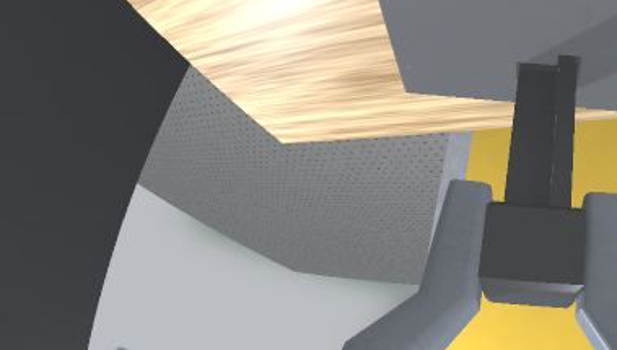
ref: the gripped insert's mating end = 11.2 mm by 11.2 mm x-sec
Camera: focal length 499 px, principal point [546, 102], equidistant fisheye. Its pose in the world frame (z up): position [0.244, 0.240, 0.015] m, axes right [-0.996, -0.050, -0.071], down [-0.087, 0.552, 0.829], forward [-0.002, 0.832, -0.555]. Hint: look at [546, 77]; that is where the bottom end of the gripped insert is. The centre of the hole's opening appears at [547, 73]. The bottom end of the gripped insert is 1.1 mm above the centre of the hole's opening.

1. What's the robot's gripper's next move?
It's lined up and straight, so guide it straight in.
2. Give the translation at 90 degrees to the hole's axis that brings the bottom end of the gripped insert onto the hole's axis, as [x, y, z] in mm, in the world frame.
[-0.1, 0.1, 0.0]
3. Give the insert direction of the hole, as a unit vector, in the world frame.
[0.00, 0.00, -1.00]
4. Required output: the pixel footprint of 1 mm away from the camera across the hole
3.0
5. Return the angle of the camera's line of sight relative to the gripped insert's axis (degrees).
53 deg
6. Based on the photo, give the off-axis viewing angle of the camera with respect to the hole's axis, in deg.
53 deg
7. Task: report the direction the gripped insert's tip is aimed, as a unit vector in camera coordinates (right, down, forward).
[0.06, -0.83, 0.56]
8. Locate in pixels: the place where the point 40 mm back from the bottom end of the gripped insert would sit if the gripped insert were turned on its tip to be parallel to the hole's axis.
[529, 274]
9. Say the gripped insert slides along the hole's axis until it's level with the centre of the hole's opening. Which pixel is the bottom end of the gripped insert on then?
[547, 73]
